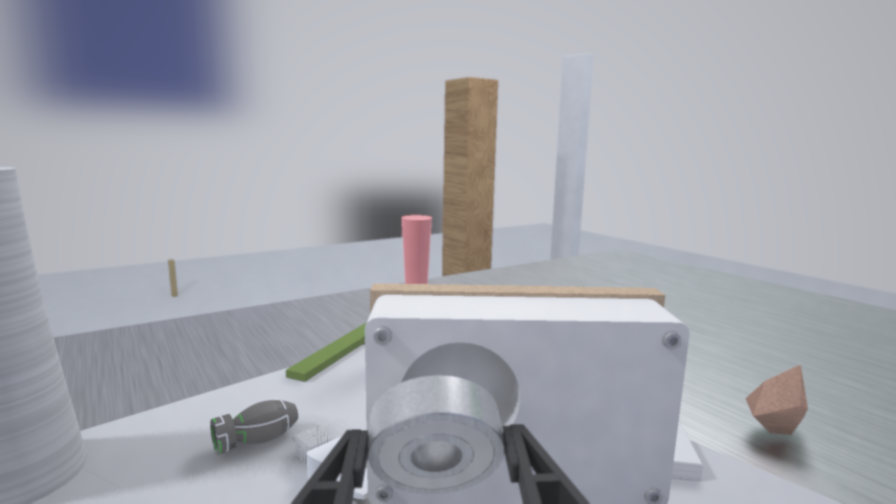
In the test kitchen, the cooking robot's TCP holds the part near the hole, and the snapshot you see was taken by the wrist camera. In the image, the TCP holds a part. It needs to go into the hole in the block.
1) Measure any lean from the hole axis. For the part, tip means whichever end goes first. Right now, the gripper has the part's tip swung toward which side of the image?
Left
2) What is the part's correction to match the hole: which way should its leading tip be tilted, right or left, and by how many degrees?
Right, 3 degrees
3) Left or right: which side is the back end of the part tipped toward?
Right
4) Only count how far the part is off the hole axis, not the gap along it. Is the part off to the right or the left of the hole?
It's off to the left.
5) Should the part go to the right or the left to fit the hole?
It should go to the right.
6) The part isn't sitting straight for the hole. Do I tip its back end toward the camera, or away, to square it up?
Toward
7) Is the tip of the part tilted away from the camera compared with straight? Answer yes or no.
no
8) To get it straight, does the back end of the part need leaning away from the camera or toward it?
Toward the camera
